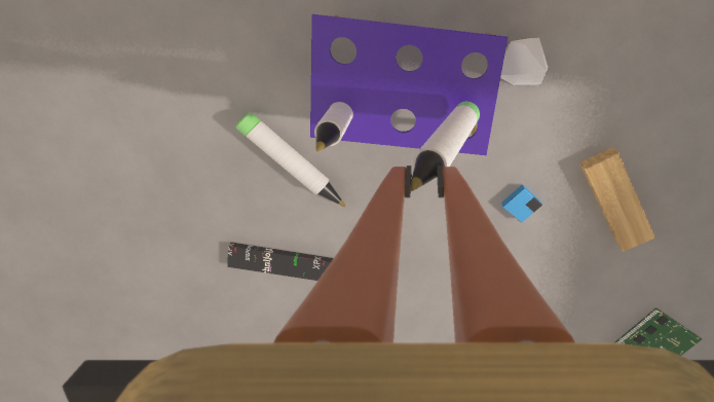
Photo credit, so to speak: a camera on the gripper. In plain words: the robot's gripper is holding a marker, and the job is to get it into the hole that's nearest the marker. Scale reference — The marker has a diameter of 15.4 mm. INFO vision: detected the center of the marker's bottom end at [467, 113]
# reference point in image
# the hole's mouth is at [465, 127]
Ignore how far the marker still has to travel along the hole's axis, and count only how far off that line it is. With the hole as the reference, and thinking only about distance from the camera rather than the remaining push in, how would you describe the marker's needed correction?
Further from the camera
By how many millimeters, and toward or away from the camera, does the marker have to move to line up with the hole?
12.0 mm away from the camera.
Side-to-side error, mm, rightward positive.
3.9 mm
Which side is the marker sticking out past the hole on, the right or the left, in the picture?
right
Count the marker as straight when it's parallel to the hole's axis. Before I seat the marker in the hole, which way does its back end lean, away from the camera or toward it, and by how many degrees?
Toward the camera, by 6 degrees.
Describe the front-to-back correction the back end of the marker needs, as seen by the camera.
Leaning away from the camera
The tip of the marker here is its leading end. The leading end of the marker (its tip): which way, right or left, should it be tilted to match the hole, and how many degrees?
Left, 17°
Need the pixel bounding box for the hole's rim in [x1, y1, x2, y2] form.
[452, 115, 477, 139]
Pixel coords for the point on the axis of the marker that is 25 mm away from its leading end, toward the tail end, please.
[457, 126]
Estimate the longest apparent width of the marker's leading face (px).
22
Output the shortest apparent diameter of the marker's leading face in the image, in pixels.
20
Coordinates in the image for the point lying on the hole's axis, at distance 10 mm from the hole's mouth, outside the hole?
[466, 133]
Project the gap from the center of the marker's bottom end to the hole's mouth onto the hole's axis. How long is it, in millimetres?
9.1 mm
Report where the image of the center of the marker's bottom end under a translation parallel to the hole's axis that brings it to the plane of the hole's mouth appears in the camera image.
[465, 108]
